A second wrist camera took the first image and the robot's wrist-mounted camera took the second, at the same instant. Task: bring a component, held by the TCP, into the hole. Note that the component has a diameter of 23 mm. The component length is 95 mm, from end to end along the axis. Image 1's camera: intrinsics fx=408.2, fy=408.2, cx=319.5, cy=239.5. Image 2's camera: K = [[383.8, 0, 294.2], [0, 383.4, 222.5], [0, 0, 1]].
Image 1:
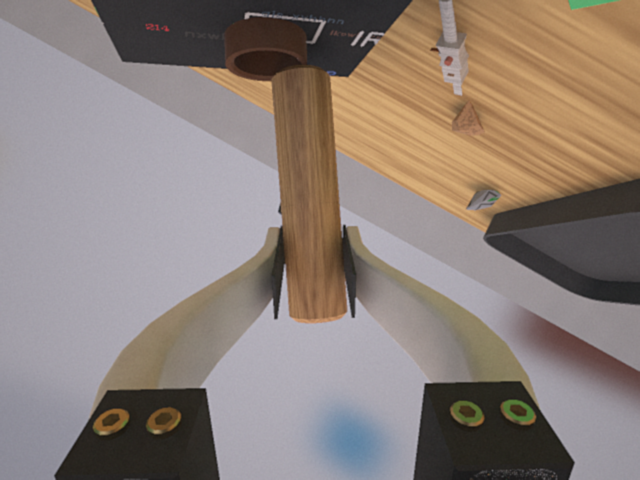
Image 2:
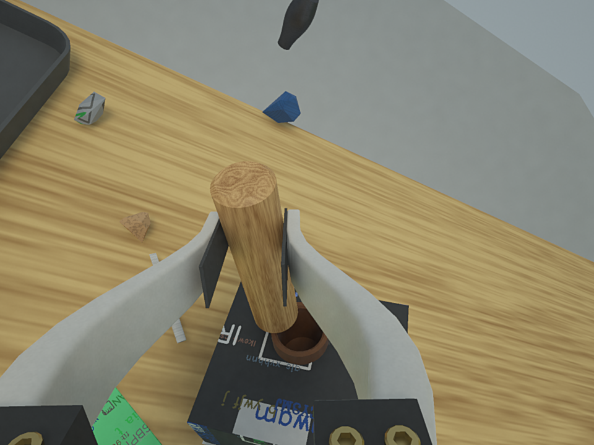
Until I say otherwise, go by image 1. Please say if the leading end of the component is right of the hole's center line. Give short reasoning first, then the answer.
Tip at [300, 75], hole at [266, 66]
Gap along the axis ≈ 0.5 mm
Pushed straight in, it lands at [300, 73]
Its miss has a component of 33.4 px right
Scale that way ≈ 2.65 px/mm
Offset = 33.4 / 2.65 = 12.6 mm
=> yes
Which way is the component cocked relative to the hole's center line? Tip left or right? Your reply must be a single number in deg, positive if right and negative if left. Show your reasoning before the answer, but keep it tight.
Tip at [300, 75]
50 mm back along its center line: [310, 203]
If it were straight, that would be at [305, 203]
The difference has a component of 5.1 px right
At about 2.56 px/mm, that's 5.1 / 2.56 = 2.0 mm
Its back end leans asin(2.0 / 50) = 2° that way, so its tip points left
=> -2
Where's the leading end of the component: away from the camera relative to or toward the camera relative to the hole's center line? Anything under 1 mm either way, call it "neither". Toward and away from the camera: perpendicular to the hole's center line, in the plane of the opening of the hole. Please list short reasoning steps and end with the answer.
Image 1: tip at [300, 75], hole at [266, 66]
Image 2: tip at [276, 314], hole at [299, 328]
Let g be the gap along the axis, d the offset away from image 1's camera, and s the offset to the right in image 1
s ≈ 12.6 mm
In image 1 it looks 3.0 mm out along the axis: 0.92 g + 0.38 d - 0.02 s = 3.0
In image 2 it looks 7.9 mm out along the axis: 0.44 g + 0.89 d + 0.1 s = 7.9
Solving: g = 0.6 mm, d = 7.2 mm
=> away
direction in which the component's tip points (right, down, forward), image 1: [-0.07, -1.00, -0.01]
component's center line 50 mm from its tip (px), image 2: [261, 257]
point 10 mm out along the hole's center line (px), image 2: [299, 318]
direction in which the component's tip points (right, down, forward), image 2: [0.09, 0.66, 0.75]
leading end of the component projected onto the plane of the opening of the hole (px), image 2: [276, 314]
